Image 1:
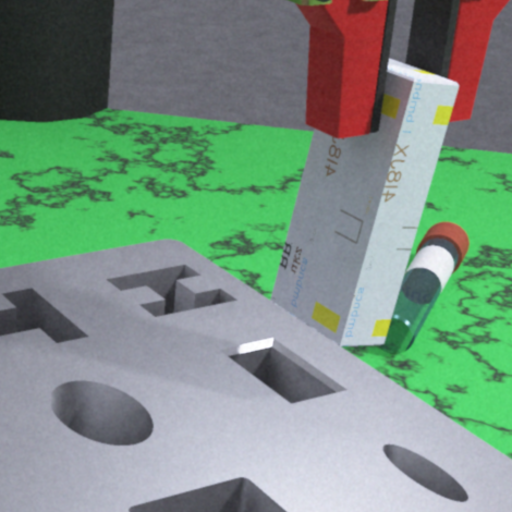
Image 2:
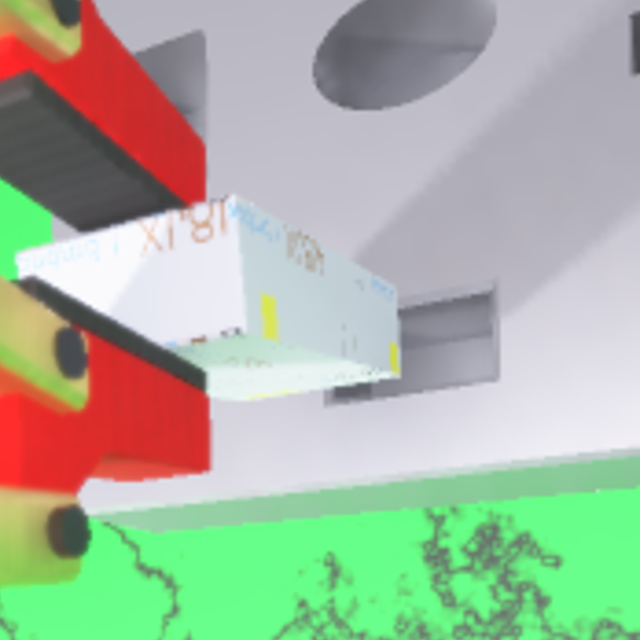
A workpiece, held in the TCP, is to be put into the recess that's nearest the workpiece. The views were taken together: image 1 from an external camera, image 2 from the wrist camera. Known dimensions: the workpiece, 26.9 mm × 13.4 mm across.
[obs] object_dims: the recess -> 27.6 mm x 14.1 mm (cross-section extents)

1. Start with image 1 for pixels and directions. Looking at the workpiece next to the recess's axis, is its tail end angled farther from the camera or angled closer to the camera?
farther
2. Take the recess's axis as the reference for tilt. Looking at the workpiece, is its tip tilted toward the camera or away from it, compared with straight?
toward
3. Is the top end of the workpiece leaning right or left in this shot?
Right.
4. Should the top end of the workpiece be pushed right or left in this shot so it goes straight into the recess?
Left.
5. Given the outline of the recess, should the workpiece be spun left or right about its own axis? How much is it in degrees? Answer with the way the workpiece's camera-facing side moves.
0°
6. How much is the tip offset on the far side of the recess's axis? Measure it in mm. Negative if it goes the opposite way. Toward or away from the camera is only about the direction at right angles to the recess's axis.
-6
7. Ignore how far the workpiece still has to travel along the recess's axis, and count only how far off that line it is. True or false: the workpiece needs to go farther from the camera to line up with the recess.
True
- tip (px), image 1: [325, 323]
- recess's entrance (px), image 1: [281, 369]
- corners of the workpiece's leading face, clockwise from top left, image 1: [272, 302], [311, 302], [380, 344], [339, 346]
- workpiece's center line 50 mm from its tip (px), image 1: [380, 121]
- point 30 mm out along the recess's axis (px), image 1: [294, 259]
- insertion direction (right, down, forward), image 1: [-0.03, 0.91, 0.42]
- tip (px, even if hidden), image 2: [316, 346]
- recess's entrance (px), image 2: [407, 345]
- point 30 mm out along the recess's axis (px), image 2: [352, 288]
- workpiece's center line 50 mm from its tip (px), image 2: [177, 305]
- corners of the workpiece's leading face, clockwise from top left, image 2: [240, 322], [393, 291], [399, 373], [246, 397]
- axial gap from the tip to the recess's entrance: 17 mm
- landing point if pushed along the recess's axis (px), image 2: [349, 372]
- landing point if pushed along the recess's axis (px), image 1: [317, 385]
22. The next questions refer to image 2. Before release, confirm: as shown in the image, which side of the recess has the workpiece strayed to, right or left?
Left
